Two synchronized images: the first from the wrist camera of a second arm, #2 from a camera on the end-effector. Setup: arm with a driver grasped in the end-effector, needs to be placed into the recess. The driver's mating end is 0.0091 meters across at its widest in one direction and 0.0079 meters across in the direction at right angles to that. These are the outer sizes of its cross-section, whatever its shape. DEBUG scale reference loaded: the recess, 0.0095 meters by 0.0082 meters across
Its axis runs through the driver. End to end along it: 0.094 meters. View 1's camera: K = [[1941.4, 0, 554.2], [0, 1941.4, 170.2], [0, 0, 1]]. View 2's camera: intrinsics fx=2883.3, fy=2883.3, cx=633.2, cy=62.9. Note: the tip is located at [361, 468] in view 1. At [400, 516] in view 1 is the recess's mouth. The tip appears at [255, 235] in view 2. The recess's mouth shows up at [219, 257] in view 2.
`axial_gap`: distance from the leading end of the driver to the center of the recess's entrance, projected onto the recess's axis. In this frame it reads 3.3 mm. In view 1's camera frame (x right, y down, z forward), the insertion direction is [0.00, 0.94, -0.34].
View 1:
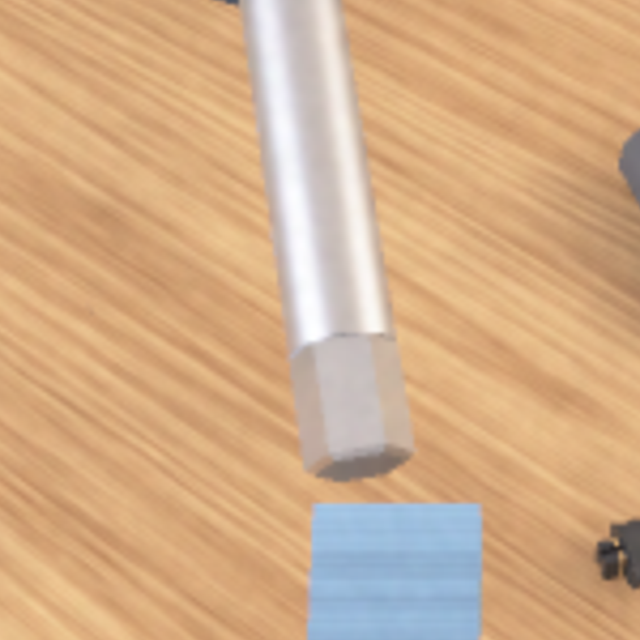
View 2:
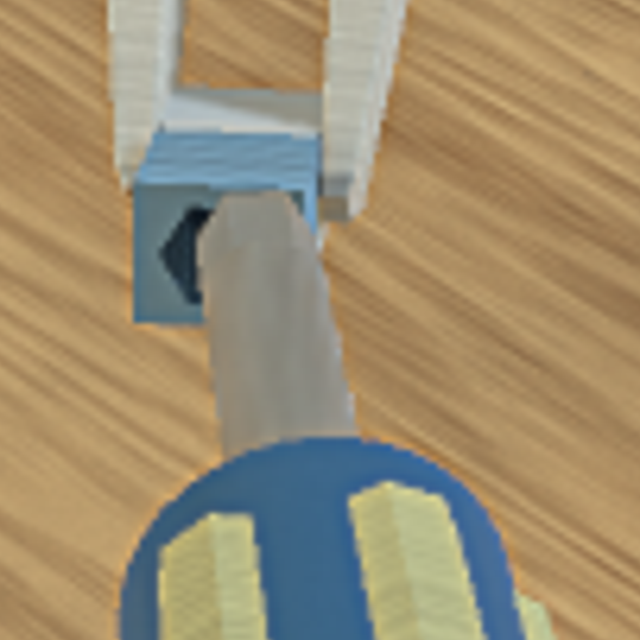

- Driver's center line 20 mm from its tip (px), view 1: [326, 241]
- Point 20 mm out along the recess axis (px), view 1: [406, 282]
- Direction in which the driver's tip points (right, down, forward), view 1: [0.18, 0.90, -0.39]
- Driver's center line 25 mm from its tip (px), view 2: [282, 397]
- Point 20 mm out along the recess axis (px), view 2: [184, 366]
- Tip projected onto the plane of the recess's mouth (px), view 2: [260, 219]
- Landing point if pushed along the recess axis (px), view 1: [359, 509]
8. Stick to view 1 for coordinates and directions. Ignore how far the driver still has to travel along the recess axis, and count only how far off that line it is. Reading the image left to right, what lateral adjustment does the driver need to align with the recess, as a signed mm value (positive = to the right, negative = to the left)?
+3 mm
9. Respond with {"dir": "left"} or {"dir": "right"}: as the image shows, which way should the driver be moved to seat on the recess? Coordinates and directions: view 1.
{"dir": "right"}
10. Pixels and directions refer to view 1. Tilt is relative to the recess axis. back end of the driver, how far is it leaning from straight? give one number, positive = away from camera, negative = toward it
+5°
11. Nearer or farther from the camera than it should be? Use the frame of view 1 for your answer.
nearer
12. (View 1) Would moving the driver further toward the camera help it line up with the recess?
No
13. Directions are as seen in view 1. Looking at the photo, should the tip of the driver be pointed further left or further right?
It should be pointed further left.
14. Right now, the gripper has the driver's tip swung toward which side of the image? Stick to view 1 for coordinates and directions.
Right
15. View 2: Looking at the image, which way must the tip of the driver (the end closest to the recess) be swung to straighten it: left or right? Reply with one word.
right
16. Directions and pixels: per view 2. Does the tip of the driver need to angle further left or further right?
Further right
